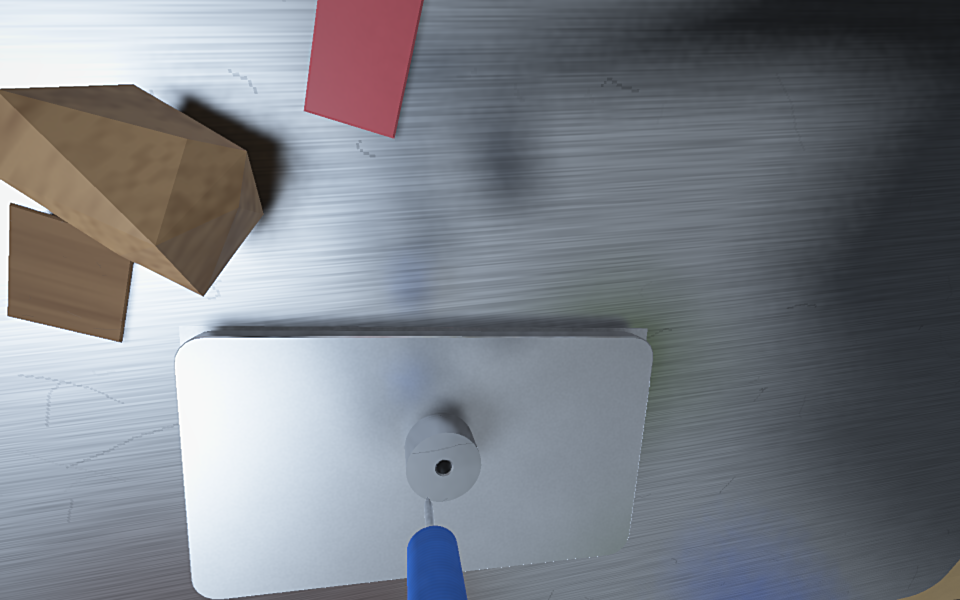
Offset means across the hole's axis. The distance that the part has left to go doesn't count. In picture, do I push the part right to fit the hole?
Yes
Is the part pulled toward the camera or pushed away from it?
pushed
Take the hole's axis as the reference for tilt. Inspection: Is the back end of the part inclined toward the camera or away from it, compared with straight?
The back end is inclined 3° toward the camera.
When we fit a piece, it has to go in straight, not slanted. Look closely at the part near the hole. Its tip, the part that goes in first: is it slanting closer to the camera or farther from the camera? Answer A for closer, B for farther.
B
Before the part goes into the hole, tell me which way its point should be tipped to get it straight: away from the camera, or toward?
Toward
